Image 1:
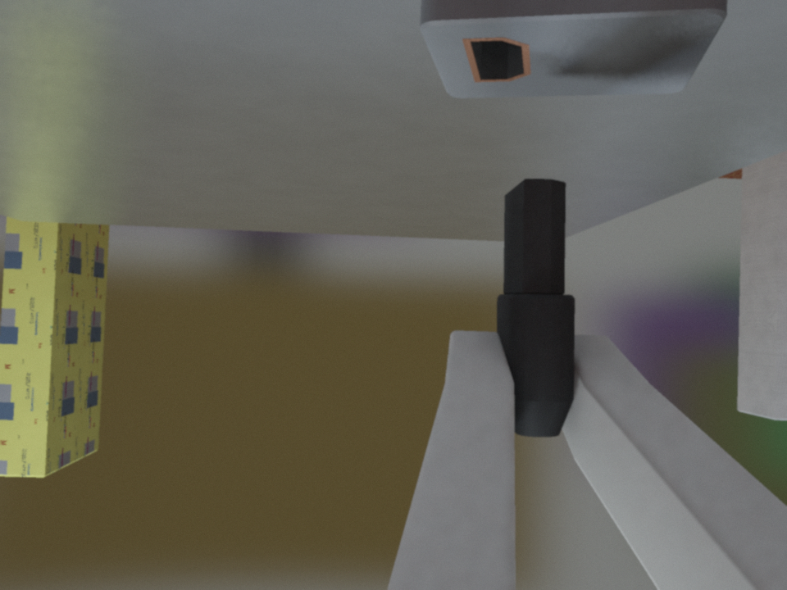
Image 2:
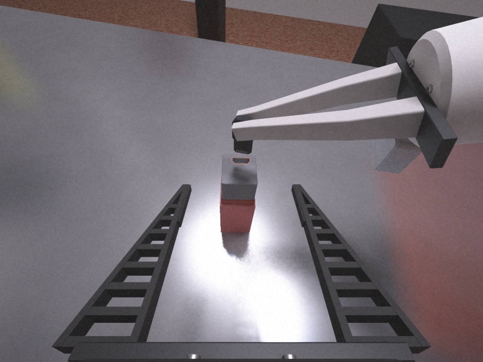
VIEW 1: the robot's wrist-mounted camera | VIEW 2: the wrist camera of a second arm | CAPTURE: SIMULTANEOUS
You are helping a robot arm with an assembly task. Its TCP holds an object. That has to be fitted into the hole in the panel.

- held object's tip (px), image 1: (535, 187)
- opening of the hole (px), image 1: (499, 61)
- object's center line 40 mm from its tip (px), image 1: (532, 428)
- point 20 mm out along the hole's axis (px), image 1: (495, 179)
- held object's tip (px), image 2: (242, 151)
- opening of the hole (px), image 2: (241, 160)
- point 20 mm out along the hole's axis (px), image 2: (242, 147)
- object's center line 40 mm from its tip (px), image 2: (244, 118)
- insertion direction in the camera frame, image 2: [-0.06, 0.61, 0.79]
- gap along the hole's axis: 21.4 mm
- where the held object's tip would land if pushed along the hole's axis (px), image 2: (241, 165)
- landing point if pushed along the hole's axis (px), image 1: (538, 59)
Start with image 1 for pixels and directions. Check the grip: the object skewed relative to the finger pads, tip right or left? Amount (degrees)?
left, 1 deg
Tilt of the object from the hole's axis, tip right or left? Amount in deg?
left, 1 deg
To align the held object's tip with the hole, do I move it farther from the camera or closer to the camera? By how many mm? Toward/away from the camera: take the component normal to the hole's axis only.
farther, 0.4 mm
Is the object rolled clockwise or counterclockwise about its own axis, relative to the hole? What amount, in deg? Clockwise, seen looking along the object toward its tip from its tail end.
clockwise, 12 deg
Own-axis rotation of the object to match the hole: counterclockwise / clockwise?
counterclockwise
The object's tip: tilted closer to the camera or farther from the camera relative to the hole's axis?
closer
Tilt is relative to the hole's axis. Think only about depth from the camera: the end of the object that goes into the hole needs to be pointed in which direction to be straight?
Away from the camera
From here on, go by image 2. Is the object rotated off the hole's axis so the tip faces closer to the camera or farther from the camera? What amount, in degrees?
farther, 1 deg
